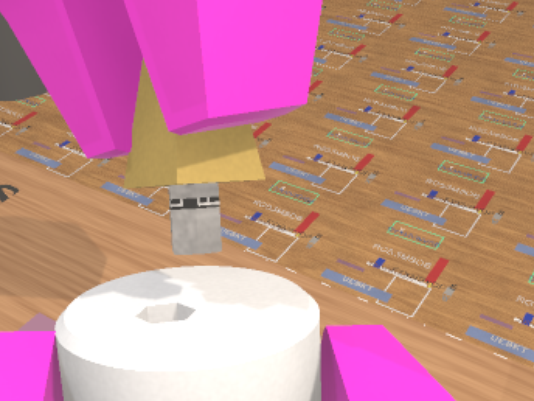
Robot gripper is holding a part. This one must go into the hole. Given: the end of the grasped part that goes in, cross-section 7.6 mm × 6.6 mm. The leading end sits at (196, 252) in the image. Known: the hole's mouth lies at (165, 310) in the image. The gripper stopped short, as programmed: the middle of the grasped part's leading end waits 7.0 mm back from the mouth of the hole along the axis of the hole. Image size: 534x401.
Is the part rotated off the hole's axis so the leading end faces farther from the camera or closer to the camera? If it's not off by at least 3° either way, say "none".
closer
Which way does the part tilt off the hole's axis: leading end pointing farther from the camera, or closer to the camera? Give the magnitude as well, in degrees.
closer, 12°
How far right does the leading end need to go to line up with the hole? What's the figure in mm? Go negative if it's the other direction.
-5
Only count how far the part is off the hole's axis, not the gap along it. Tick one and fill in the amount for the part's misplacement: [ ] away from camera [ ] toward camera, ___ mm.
Away from camera, 3 mm
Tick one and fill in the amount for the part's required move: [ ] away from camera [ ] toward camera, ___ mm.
Toward camera, 3 mm
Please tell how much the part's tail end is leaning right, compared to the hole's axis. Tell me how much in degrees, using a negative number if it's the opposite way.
1
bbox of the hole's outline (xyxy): [136, 300, 194, 322]
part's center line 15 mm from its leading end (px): (190, 142)
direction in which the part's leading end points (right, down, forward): [0.06, 0.99, 0.08]
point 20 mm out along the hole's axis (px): (153, 165)
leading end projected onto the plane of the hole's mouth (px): (199, 299)
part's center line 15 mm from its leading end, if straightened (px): (189, 143)
